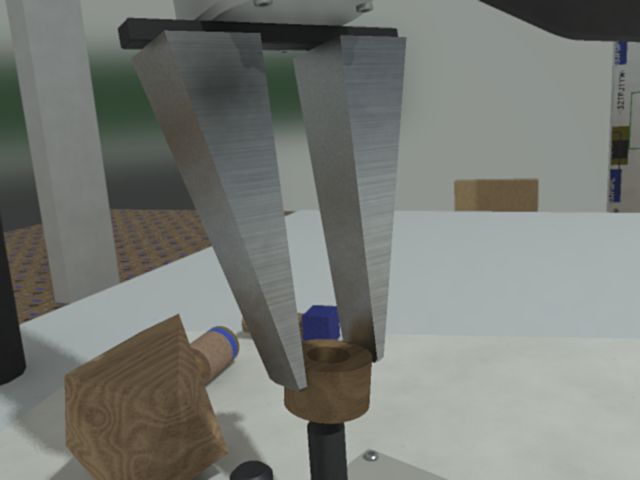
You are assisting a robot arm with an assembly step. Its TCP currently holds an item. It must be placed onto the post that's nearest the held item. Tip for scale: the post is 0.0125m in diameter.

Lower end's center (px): (326, 402)
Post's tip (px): (325, 420)
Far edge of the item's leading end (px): (325, 384)
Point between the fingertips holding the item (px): (328, 372)
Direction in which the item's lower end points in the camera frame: [-0.03, 0.98, 0.19]
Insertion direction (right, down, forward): [0.06, 0.98, 0.21]
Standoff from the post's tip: 0.7 cm
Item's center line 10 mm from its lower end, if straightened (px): (324, 374)
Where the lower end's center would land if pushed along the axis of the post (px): (327, 422)
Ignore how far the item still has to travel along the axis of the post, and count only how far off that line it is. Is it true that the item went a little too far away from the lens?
No
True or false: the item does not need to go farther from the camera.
False
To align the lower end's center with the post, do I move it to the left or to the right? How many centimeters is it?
0.1 cm left
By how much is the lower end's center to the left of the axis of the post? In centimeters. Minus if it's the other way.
-0.1
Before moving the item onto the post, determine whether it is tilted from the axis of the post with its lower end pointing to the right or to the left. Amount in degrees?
5.6° left
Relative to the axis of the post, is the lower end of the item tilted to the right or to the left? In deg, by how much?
5.6° left
